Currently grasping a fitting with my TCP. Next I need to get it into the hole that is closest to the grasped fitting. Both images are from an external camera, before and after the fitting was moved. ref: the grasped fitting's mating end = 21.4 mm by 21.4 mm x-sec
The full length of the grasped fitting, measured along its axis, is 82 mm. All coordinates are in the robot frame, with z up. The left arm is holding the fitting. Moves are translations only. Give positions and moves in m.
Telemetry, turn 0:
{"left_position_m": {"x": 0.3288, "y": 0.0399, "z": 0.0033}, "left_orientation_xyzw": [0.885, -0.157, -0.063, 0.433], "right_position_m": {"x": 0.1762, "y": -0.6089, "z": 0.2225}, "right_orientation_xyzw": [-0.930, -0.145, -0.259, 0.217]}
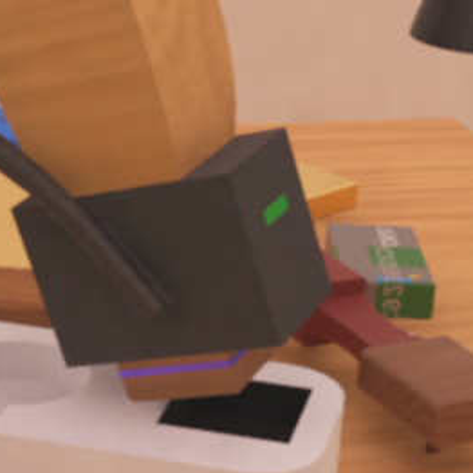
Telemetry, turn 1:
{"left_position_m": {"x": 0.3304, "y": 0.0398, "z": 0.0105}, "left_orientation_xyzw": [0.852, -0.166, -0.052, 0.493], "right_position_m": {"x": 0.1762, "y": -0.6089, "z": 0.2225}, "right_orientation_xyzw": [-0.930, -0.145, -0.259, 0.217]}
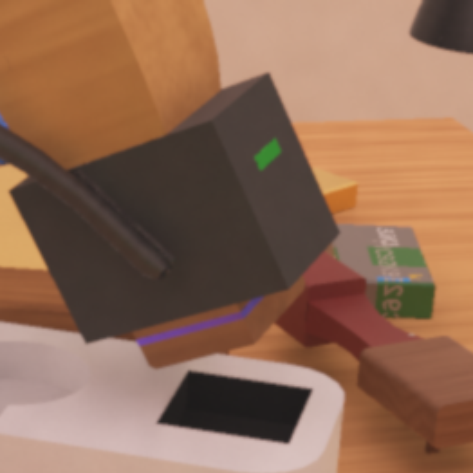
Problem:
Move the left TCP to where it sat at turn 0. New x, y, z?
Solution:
{"x": 0.3288, "y": 0.0399, "z": 0.0033}
